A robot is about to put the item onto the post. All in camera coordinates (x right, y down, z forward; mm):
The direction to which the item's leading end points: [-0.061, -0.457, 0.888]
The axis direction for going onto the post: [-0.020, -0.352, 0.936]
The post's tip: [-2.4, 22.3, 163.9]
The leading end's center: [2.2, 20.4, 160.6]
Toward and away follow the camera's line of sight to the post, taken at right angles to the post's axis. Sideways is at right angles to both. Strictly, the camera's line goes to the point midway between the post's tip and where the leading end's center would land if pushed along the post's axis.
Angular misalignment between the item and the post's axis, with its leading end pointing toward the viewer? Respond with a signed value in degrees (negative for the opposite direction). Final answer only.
7
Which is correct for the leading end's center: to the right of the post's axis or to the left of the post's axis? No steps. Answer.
right
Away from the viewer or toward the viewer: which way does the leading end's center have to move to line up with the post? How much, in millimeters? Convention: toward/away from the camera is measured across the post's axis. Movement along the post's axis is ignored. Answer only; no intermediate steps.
away, 2.7 mm
